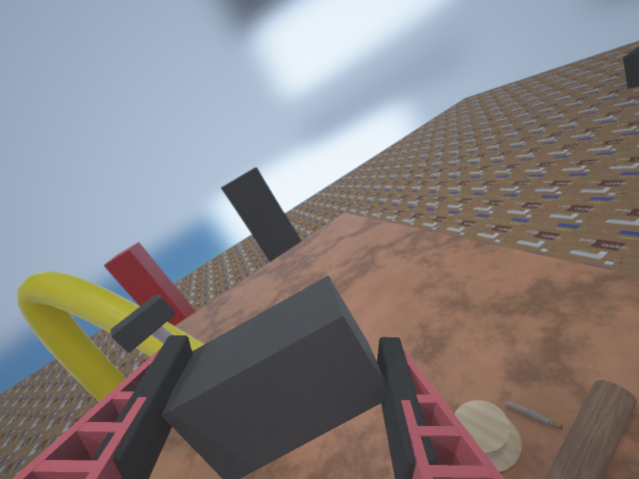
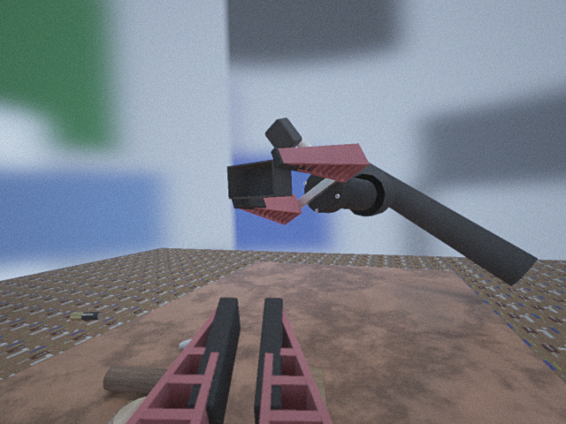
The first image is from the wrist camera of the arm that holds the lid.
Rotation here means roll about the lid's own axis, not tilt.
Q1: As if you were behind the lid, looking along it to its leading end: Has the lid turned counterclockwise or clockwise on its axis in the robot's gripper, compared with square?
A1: Counterclockwise

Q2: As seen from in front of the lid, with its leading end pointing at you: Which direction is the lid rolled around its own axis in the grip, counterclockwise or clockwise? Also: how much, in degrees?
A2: Clockwise, 29 degrees

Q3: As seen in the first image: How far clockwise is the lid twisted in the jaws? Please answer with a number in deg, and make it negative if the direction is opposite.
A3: -29

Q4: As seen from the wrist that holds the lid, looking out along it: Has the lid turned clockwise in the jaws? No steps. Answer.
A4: No
